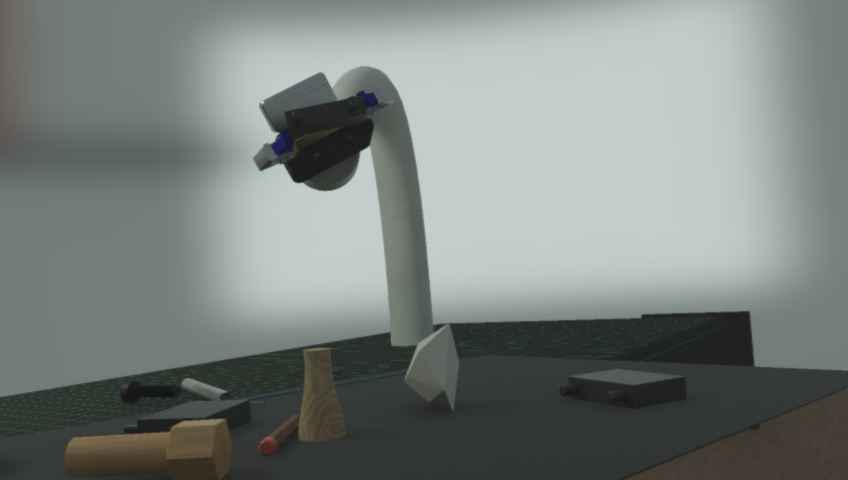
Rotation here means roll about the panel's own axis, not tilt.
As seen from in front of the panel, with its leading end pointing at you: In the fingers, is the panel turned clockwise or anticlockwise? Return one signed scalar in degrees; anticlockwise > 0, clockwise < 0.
-16
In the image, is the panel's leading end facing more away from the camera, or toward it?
toward
